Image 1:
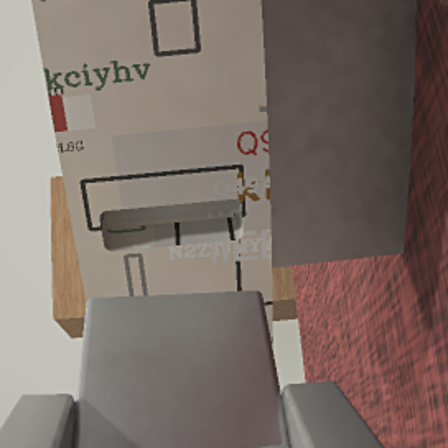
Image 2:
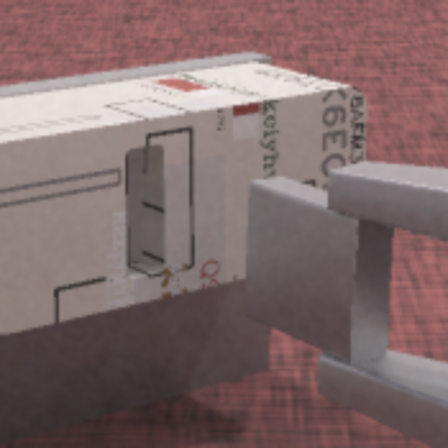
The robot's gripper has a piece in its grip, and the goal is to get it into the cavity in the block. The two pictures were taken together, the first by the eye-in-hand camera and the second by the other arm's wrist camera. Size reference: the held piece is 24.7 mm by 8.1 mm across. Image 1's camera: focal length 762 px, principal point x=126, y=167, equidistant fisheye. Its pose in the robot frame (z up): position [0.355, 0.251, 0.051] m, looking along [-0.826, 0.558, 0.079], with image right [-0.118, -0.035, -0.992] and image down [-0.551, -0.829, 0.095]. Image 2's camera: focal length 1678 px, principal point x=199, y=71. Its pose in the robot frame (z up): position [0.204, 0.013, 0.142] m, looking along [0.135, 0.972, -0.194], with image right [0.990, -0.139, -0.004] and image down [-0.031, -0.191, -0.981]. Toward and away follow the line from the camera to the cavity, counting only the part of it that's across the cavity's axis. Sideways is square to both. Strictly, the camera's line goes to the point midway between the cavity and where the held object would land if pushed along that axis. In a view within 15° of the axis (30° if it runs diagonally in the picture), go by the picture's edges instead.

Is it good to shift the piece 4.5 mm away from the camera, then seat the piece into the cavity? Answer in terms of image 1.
Not yet. Turn the piece 3 degrees counterclockwise, as seen from its rear end. Then make that move, and slide it straight in.
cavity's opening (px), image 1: x=172, y=225
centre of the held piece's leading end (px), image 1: x=175, y=316
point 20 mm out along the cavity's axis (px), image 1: x=175, y=295
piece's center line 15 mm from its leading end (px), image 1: x=178, y=391
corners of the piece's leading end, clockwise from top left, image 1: x=85, y=297, x=262, y=289, x=260, y=333, x=91, y=340
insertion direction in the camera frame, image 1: [0.02, -0.48, 0.88]
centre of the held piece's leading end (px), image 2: x=264, y=246
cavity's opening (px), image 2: x=145, y=211
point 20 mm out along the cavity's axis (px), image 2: x=208, y=236
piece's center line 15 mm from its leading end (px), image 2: x=319, y=267
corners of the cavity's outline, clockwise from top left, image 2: x=125, y=149, x=164, y=143, x=165, y=271, x=127, y=280
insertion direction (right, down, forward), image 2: [-0.58, -0.16, 0.80]
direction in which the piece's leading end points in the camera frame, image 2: [-0.58, -0.16, 0.80]
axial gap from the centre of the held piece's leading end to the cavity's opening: 30.7 mm
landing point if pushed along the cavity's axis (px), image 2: x=165, y=208
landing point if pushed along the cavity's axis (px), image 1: x=170, y=204
